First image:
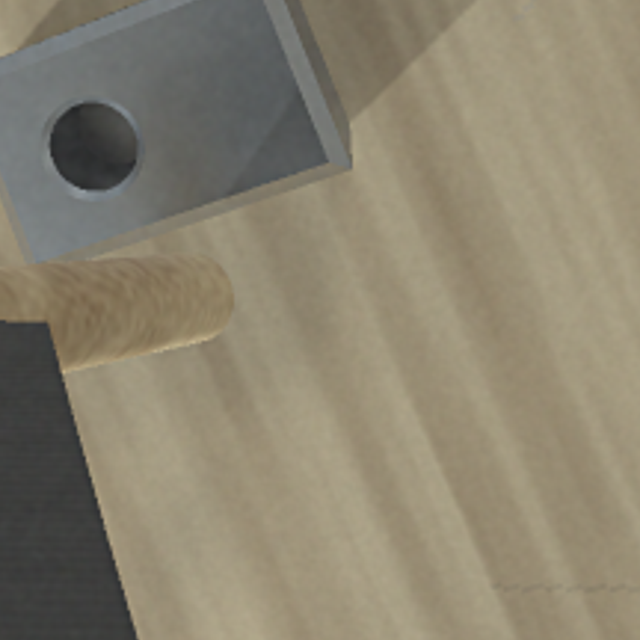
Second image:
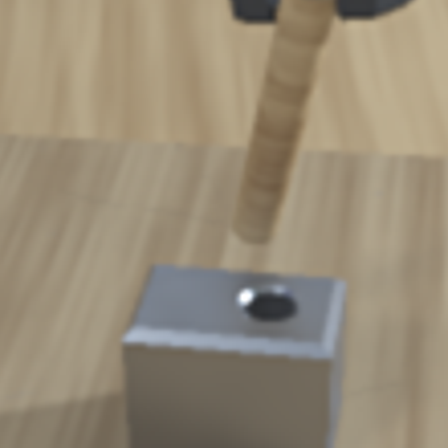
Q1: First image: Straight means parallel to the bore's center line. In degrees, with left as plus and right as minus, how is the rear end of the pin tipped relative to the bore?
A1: +18°
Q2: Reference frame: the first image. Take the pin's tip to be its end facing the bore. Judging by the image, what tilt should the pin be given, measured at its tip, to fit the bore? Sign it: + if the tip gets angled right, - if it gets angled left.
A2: -18°
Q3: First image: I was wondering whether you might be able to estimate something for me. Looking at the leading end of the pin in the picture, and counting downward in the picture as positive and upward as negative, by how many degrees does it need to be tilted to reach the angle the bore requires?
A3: -12°
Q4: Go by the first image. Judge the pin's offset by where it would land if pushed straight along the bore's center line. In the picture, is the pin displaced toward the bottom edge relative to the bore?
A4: Yes
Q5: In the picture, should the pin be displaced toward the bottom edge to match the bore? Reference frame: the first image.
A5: No
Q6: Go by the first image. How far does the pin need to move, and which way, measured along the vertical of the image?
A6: 12.2 mm toward the top
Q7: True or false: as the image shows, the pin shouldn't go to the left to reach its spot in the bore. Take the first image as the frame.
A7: False
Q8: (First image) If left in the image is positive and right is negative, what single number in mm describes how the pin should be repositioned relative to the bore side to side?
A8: +10.3 mm
